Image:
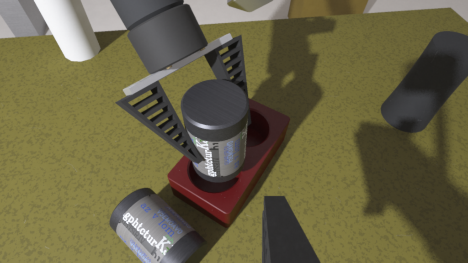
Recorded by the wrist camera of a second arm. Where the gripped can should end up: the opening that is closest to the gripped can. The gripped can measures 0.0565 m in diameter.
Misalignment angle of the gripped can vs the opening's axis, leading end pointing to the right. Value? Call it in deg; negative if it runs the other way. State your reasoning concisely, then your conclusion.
Leading end at [218, 159]
50 mm back along its center line: [216, 132]
If it were straight, that would be at [218, 132]
The difference has a component of 1.4 px to the left
At about 1.06 px/mm, that's 1.4 / 1.06 = 1.3 mm
Its upper end leans asin(1.3 / 50) = 1° that way, so its leading end points to the right
Answer: 1

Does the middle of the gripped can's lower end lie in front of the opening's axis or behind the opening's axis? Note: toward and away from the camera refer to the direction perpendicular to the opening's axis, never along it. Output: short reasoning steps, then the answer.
Leading end at [218, 159], opening at [215, 167]
Gap along the axis ≈ 24.3 mm
Pushed straight in, it lands at [219, 170]
Its miss has a component of 3.6 px toward the viewer
Scale that way ≈ 0.76 px/mm
Offset = 3.6 / 0.76 = 4.7 mm
Answer: in front

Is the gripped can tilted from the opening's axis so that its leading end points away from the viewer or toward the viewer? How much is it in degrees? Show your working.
If it were straight, the gripped can would be seen about 31° from end-on
It's seen about 32° from end-on
Its upper end leans 32 - 31 = 1° away from the viewer, so its leading end points toward the viewer
Answer: toward, 1°
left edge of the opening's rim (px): [188, 168]
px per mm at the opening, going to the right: 0.9
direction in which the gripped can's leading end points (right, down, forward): [-0.01, 0.60, 0.80]
